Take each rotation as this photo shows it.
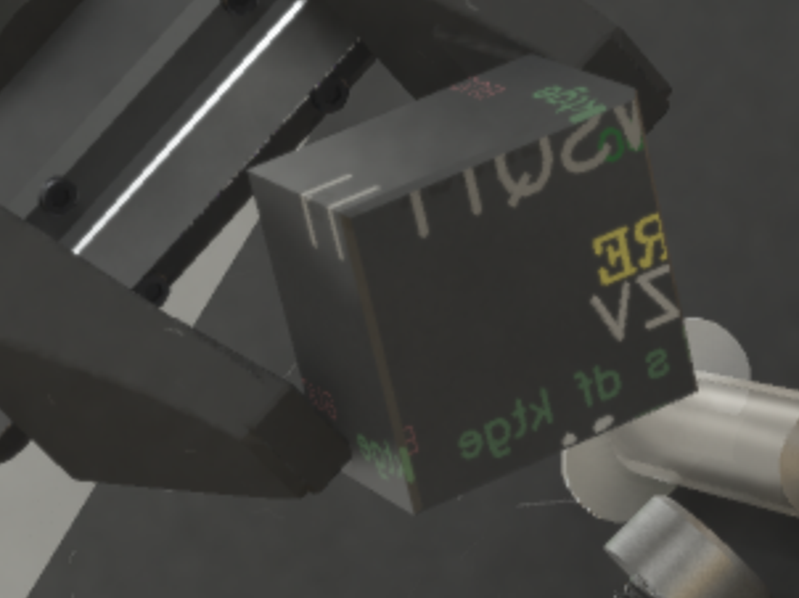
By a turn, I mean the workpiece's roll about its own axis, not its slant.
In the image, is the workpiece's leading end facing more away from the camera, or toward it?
Toward

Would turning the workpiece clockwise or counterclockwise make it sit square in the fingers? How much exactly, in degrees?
Counterclockwise, 27 degrees

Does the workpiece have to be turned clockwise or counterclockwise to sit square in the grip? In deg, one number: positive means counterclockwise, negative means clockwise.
27
